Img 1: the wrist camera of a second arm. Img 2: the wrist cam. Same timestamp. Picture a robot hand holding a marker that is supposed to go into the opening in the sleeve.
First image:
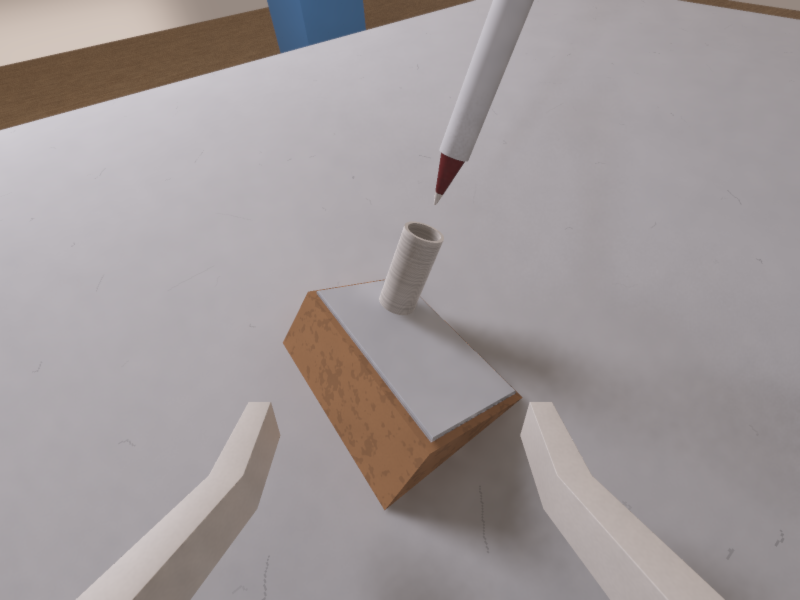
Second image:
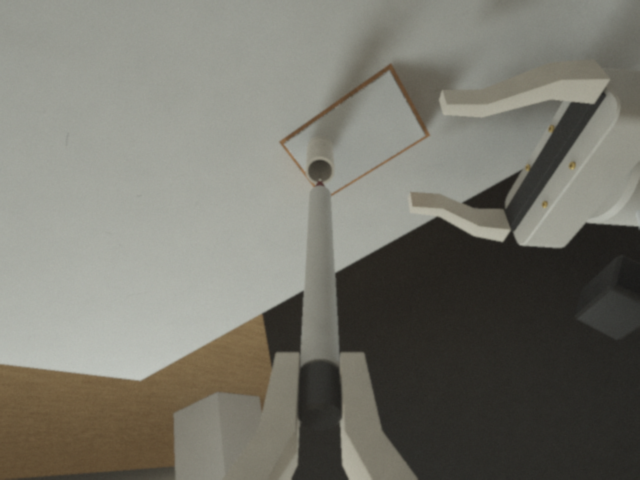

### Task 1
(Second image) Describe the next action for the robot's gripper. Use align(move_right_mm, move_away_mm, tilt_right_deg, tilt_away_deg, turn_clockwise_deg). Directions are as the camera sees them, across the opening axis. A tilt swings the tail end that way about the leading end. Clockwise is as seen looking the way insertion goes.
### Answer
align(0.0, 0.0, 0, 0, 0)

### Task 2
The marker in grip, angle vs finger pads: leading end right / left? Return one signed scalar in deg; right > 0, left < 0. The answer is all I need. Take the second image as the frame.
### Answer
0
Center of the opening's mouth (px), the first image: x=424, y=231
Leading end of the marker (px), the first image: x=434, y=204
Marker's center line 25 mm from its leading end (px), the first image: x=458, y=142
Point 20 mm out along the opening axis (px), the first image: x=441, y=187
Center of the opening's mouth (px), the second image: x=320, y=171
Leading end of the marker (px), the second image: x=320, y=179
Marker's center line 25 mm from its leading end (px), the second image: x=320, y=199
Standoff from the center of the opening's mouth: 12.5 mm
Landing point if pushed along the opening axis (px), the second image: x=320, y=171
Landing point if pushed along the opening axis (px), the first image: x=424, y=231
